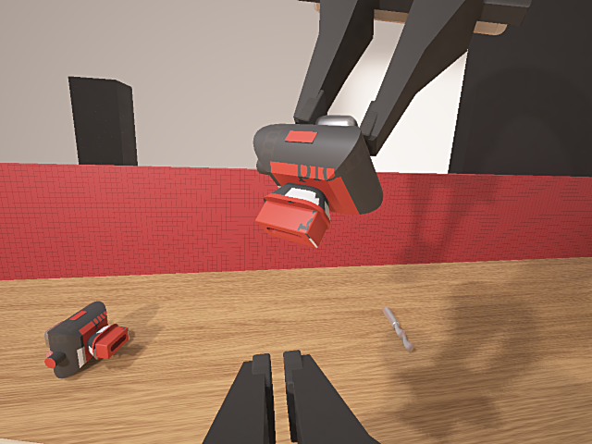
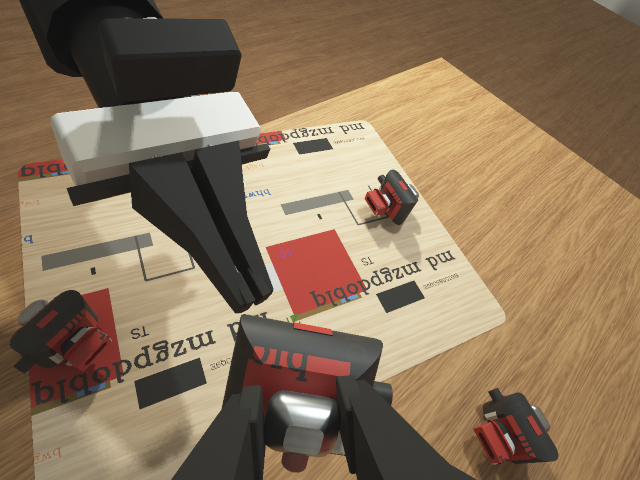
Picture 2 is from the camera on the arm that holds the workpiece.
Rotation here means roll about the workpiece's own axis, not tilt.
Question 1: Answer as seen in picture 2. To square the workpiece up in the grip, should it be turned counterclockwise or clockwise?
counterclockwise
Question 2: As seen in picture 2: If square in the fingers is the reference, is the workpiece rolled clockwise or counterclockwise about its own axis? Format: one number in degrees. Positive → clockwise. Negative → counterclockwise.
16
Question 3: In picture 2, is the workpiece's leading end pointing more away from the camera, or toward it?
away
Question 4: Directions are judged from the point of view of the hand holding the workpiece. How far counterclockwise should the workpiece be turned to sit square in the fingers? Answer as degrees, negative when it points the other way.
16
